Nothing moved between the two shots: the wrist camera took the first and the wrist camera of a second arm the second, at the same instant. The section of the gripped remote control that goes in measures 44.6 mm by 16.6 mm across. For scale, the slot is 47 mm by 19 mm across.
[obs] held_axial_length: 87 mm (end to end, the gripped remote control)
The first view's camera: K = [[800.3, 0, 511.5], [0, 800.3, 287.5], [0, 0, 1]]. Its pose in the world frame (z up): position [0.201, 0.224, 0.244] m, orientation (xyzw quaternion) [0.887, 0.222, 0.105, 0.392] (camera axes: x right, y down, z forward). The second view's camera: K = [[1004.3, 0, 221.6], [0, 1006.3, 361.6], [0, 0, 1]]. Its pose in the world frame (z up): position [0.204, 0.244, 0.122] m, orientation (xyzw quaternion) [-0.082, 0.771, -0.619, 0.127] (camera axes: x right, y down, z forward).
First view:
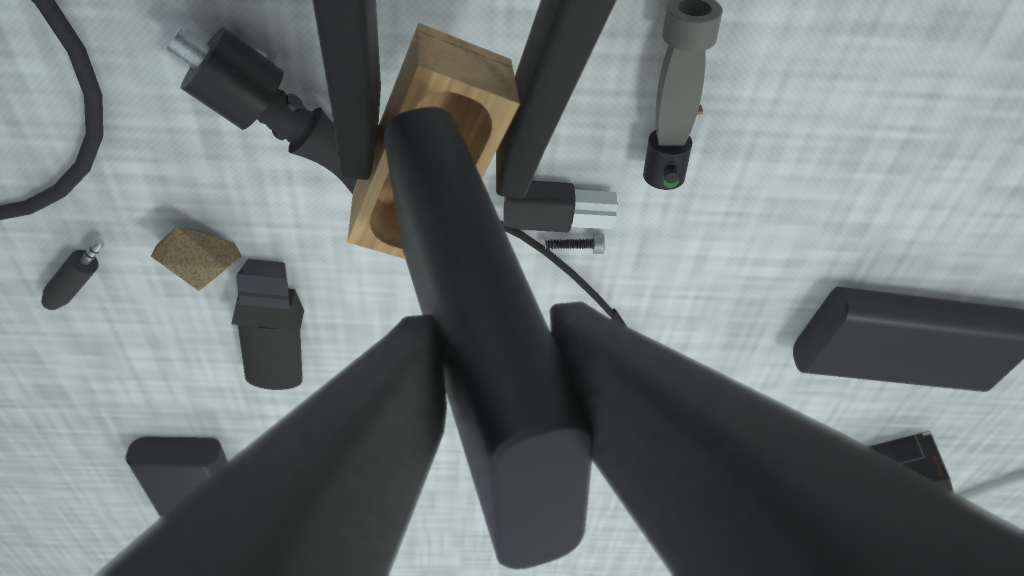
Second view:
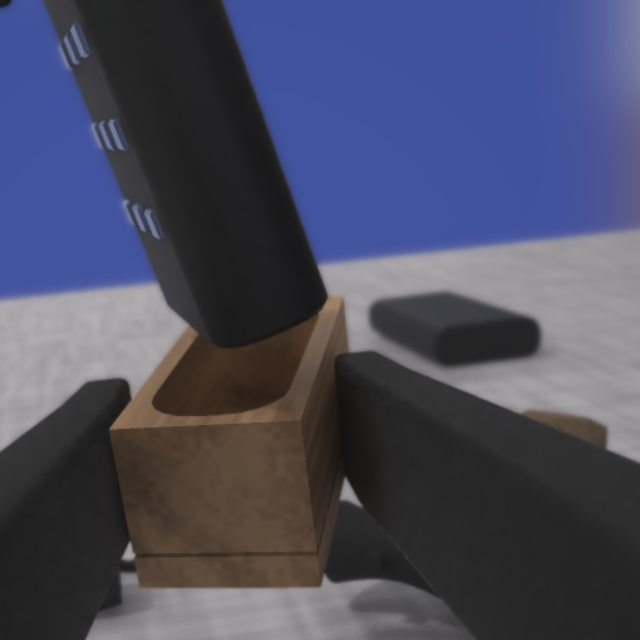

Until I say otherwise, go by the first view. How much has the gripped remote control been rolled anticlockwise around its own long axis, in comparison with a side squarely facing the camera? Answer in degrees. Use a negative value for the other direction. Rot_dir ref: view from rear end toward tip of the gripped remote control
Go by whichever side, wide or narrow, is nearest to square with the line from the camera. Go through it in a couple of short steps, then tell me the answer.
Across its tip, its midline runs from (396, 193) to (457, 180)
Square to the camera, that would run from (397, 197) to (456, 176)
So it's rolled about 10° clockwise
Final answer: -10
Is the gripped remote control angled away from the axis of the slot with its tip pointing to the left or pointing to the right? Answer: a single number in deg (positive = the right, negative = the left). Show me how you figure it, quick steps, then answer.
Tip at (427, 186)
50 mm back along its center line: (483, 342)
If it were straight, that would be at (428, 335)
The difference has a component of 56.1 px to the right
At about 5.23 px/mm, that's 56.1 / 5.23 = 10.7 mm
Its rear end leans asin(10.7 / 50) = 12° that way, so its tip points to the left
Final answer: -12
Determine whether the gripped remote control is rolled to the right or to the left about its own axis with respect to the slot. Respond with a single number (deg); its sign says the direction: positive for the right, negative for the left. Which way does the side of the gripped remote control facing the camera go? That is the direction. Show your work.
Across its tip, its midline runs from (396, 193) to (457, 180)
Matched to the slot, that would run from (397, 181) to (455, 192)
So it's rolled about 27° to the left
Final answer: -27
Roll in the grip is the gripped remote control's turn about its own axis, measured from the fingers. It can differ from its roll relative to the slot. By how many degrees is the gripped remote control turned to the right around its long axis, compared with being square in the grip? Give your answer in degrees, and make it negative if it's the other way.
1
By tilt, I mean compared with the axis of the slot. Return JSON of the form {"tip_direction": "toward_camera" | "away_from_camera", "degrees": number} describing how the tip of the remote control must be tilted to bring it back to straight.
{"tip_direction": "away_from_camera", "degrees": 4}
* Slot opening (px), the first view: (428, 177)
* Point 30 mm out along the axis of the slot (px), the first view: (429, 253)
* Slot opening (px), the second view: (242, 353)
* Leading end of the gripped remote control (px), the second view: (241, 305)
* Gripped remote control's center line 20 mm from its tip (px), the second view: (190, 174)
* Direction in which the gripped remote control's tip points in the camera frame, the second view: [0.36, 0.89, 0.28]
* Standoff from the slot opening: 7.9 mm
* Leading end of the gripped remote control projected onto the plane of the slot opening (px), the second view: (248, 357)
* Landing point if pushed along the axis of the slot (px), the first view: (426, 168)
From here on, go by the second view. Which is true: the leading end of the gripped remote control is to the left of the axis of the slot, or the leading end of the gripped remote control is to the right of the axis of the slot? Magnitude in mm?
Right, 0.7 mm
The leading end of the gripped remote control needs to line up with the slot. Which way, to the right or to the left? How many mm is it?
Left, 0.7 mm
